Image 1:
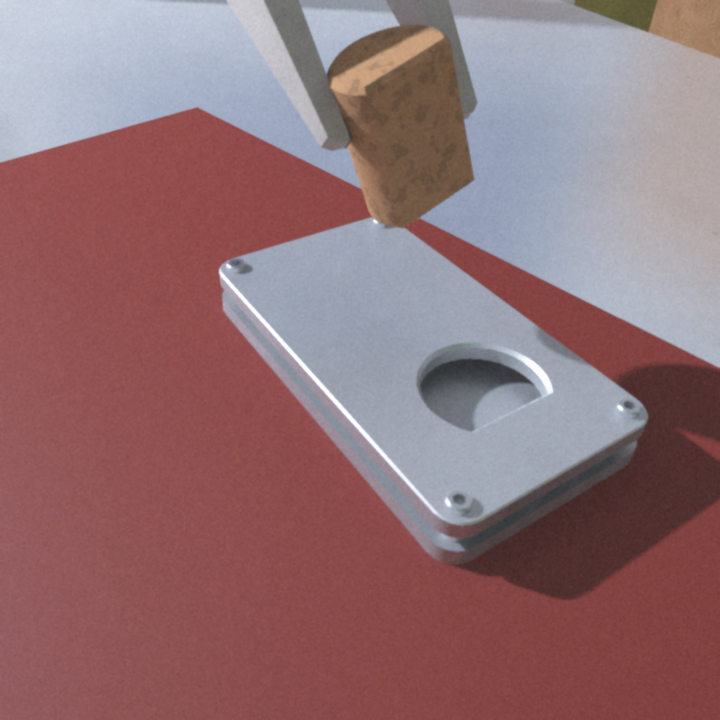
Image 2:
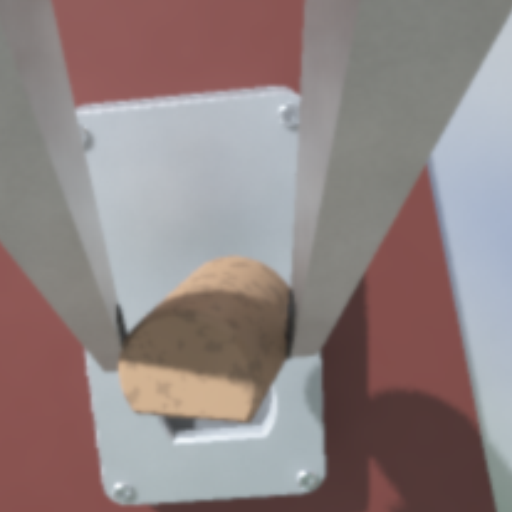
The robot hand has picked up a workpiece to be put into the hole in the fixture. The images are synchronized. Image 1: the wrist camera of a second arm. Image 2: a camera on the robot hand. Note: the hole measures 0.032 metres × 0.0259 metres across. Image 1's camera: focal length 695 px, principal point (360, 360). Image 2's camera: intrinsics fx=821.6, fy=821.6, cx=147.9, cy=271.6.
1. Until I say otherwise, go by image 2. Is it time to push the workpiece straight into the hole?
No. Tilt the workpiece's back end 19 deg right and 4 deg to the far side, pivoting on its leading end. Shift the workpiece 8.7 mm left and 39.4 mm to the far side. Then push it straight in.
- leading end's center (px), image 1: (421, 195)
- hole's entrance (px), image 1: (484, 385)
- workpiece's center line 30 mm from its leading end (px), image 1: (394, 89)
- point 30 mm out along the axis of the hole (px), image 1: (505, 285)
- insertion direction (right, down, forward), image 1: [-0.04, 0.76, 0.65]
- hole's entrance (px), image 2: (216, 406)
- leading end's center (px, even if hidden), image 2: (239, 314)
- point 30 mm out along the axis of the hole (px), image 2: (222, 463)
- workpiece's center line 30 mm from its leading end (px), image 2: (199, 364)
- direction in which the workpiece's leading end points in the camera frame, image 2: [0.36, -0.28, 0.89]
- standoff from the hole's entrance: 32.2 mm
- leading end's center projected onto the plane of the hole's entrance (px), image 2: (231, 269)
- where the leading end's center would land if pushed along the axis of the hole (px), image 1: (410, 297)

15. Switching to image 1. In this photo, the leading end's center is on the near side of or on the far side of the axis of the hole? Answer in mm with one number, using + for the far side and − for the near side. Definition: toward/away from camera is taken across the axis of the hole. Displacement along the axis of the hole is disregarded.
33.2

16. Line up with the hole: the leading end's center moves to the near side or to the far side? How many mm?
near side, 33.2 mm
